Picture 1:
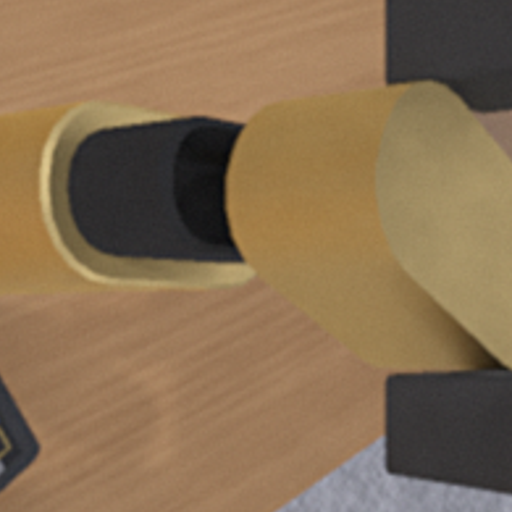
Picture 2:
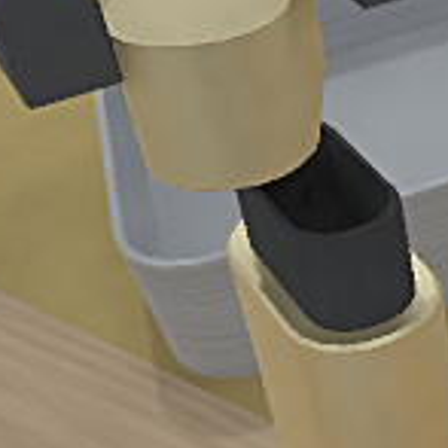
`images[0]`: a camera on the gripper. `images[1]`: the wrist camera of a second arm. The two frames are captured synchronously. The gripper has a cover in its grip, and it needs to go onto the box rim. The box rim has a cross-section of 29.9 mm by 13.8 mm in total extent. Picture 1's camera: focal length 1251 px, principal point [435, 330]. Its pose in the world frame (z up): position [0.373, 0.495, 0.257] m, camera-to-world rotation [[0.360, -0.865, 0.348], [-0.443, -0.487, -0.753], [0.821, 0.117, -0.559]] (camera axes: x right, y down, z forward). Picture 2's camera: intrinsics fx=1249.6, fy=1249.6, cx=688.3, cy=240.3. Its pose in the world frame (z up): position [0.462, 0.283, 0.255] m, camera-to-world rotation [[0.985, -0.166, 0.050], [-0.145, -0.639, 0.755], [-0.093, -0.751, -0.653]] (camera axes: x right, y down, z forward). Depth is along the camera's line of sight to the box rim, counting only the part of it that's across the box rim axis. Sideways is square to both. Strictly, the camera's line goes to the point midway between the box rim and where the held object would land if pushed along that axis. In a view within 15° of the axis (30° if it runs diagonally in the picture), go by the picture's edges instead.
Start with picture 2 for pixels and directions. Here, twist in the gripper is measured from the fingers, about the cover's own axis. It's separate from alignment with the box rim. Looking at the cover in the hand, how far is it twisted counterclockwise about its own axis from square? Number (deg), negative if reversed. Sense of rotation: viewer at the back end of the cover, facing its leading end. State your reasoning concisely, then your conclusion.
Across its leading end, its midline runs from [159, 116] to [323, 101]
Square in the fingers, that would run from [163, 134] to [316, 84]
So it's rolled about 27° clockwise
So: -27
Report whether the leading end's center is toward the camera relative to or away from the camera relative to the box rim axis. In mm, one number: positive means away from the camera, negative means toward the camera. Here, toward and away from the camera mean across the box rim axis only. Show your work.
Picture 2: leading end at [242, 108], box rim at [311, 176]
Picture 1: leading end at [338, 241], box rim at [263, 192]
Let g be the gap along the axis, d the offset away from picture 2's camera, and s the offset to the right in picture 2
s ≈ -5.9 mm
In picture 2 it looks 9.0 mm out along the axis: 0.85 g + 0.53 d + 0.01 s = 9.0
In picture 1 it looks 7.0 mm out along the axis: 0.75 g - 0.6 d + 0.28 s = 7.0
Solving: g = 11.0 mm, d = -0.6 mm
So: -0.6
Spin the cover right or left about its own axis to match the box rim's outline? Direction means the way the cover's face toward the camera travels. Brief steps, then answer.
Across its leading end, its midline runs from [159, 116] to [323, 101]
Matched to the box rim, that would run from [163, 134] to [316, 84]
So it's rolled about 27° left
So: Right
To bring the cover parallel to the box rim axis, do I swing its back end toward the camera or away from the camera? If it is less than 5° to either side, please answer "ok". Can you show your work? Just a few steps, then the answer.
If it were straight, the cover would be seen about 61° from end-on
It's seen about 61° from end-on
Its back end leans 61 - 61 = 0°
So: ok
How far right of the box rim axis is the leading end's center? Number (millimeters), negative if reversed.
-5.9
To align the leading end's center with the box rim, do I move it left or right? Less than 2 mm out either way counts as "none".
Right
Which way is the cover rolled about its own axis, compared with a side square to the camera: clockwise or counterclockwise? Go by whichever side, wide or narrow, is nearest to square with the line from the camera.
Clockwise
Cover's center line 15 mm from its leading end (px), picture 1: [463, 235]
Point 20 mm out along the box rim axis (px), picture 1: [416, 179]
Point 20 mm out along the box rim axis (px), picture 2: [279, 28]
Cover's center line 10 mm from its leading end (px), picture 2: [222, 30]
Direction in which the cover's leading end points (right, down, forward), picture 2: [0.00, 0.80, 0.60]
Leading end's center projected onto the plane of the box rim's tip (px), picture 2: [262, 188]
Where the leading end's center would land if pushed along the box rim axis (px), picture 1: [256, 245]
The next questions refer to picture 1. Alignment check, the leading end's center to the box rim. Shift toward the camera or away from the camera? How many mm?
Away, 1.8 mm
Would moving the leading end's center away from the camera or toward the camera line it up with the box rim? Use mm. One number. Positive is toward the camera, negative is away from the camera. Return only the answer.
-1.8
